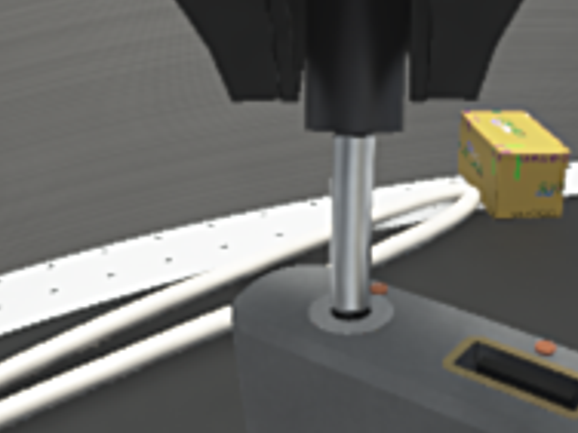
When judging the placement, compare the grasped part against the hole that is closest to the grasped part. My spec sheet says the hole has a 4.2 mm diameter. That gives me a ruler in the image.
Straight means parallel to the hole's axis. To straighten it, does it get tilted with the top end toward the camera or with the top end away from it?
Top toward
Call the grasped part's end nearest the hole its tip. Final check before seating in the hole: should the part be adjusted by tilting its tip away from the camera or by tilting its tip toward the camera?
It should be adjusted by tilting its tip 13.3° away from the camera.
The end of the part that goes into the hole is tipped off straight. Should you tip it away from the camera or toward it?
away
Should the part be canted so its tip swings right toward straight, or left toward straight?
Right
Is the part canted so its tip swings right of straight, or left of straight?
Left
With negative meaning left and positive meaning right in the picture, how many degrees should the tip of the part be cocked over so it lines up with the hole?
2.2°
